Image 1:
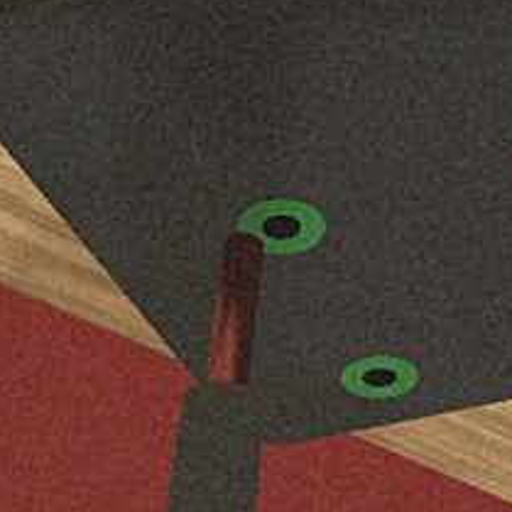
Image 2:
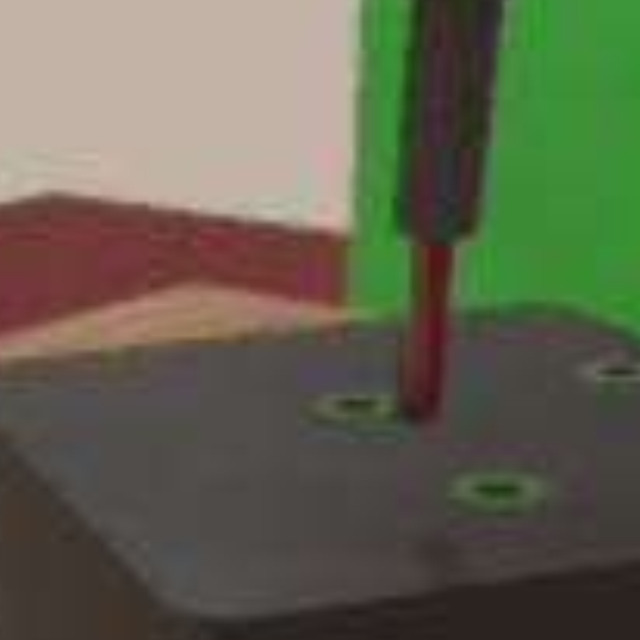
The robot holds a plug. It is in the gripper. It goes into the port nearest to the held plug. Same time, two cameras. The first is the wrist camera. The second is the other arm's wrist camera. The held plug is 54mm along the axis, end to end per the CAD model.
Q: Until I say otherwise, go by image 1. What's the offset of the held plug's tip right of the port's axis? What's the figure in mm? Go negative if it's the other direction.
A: -3.8
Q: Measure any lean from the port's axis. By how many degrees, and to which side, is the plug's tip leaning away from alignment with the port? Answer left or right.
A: 5 degrees, right
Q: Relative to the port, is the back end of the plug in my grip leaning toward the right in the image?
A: No
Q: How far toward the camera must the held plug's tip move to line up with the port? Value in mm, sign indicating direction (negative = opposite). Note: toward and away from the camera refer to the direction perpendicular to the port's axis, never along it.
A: -8.7
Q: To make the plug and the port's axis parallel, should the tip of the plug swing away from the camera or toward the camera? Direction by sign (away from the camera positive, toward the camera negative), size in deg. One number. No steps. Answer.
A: +2
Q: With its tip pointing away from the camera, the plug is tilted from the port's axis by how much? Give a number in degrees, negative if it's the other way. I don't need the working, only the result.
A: -2
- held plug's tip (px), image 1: [245, 239]
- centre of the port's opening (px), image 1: [281, 227]
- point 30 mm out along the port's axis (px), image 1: [283, 486]
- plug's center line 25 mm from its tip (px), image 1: [215, 476]
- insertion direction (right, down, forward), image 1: [0.00, -0.67, 0.74]
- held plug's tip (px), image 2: [416, 419]
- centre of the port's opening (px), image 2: [499, 490]
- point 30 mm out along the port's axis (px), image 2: [524, 170]
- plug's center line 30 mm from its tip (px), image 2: [448, 87]
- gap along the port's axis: 8.2 mm
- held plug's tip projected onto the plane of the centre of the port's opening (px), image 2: [411, 502]
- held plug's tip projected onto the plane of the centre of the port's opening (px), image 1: [246, 176]
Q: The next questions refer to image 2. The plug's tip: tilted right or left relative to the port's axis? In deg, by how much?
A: left, 2°
